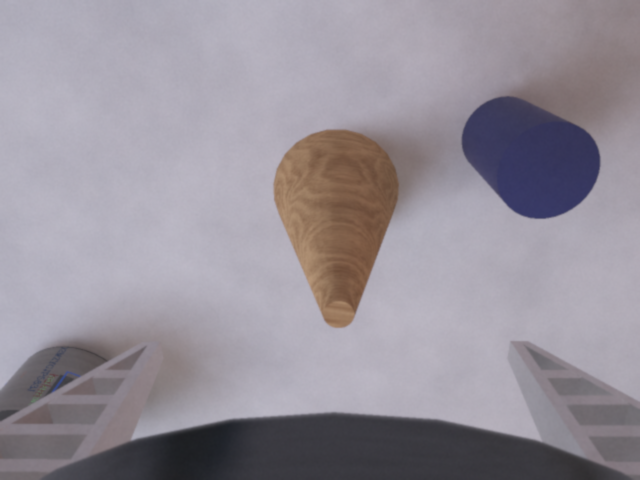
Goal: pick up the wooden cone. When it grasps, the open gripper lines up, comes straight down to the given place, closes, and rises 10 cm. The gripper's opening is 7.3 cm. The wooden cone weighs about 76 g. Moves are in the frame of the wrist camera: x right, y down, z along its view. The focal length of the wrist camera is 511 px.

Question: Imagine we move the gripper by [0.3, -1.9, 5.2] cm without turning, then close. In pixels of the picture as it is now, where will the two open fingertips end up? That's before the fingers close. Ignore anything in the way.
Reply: [223, 254] and [458, 253]

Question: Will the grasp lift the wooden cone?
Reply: No.

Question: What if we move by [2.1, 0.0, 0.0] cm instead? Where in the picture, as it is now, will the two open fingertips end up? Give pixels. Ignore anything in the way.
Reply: [259, 350] and [608, 349]

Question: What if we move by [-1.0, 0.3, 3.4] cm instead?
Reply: [163, 334] and [426, 334]

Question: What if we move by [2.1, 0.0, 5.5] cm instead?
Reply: [279, 312] and [509, 312]

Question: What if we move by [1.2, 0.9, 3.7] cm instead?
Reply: [244, 354] and [503, 354]
